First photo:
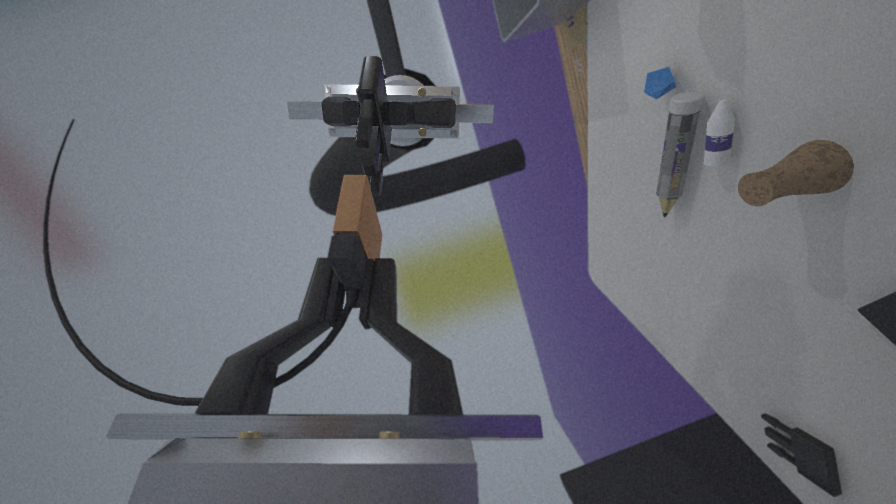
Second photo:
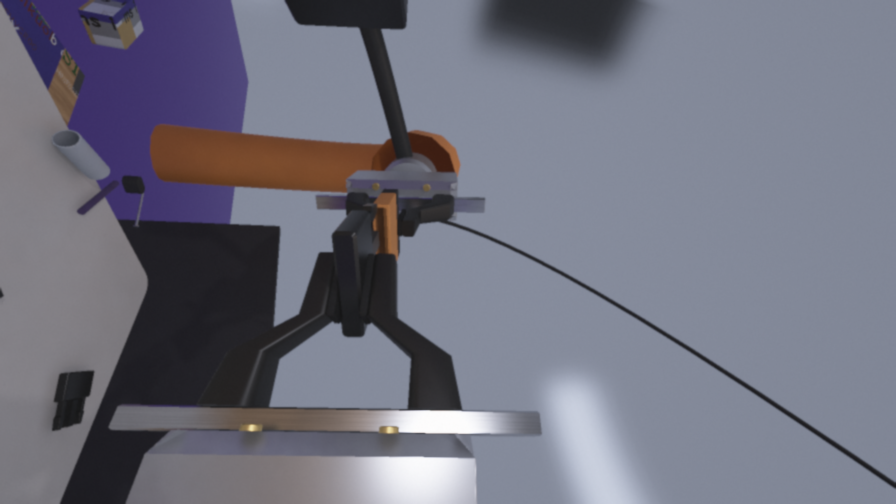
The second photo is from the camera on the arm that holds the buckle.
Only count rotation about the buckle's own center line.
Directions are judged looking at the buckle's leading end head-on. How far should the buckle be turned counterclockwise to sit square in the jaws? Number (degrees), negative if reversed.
0
